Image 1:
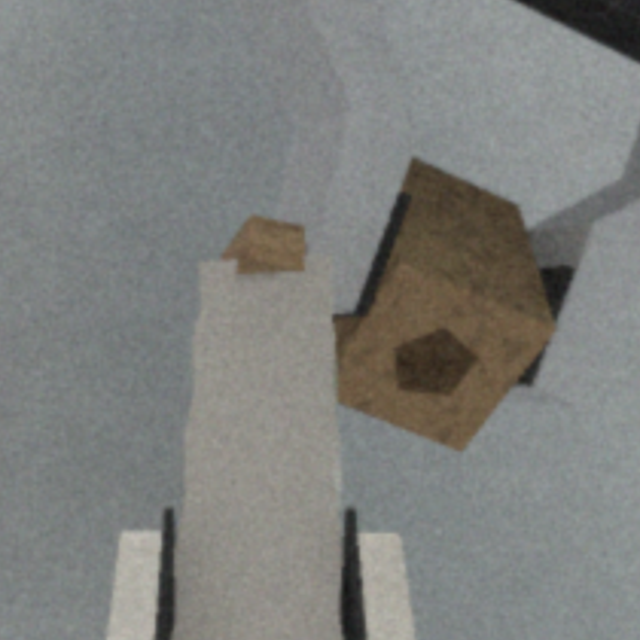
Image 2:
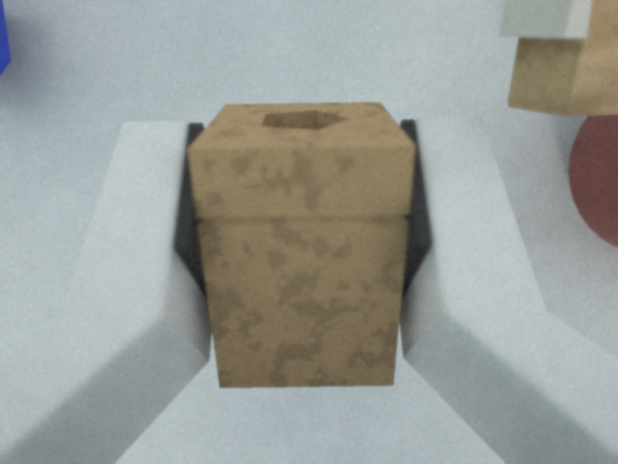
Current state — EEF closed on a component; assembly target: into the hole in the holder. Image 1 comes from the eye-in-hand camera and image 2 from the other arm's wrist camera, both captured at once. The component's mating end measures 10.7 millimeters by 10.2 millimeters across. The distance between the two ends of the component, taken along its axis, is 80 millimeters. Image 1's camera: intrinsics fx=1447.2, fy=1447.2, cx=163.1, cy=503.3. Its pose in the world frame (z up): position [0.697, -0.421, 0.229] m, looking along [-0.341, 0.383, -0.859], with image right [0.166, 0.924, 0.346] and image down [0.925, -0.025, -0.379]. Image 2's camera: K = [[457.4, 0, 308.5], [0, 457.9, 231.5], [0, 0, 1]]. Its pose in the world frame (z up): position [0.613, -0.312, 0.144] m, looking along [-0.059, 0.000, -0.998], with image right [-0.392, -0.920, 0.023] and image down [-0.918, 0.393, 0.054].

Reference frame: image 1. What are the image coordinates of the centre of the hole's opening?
(432, 364)
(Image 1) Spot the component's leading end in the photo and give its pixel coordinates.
(267, 250)
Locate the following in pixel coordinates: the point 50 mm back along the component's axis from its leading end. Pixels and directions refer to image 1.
(261, 535)
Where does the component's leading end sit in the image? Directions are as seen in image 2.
(561, 108)
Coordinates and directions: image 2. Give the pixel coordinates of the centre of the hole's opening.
(302, 119)
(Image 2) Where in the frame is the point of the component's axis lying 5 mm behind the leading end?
(572, 57)
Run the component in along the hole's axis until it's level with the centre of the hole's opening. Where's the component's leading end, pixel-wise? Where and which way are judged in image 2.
(556, 129)
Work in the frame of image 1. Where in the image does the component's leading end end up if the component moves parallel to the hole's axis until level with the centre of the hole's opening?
(267, 241)
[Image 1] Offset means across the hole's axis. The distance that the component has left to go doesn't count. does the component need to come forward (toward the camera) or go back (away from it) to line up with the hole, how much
back, 21.3 mm
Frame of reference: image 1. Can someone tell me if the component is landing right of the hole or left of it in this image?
It's landing left of it.
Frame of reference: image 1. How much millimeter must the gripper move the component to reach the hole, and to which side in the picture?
18.6 mm to the right
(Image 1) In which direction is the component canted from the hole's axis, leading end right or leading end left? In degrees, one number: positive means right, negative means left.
2
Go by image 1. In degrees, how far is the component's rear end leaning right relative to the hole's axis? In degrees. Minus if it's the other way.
-2
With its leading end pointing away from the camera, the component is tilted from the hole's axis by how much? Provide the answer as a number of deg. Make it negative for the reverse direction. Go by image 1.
-1
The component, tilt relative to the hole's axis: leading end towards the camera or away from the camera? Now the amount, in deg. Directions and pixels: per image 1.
towards, 1°
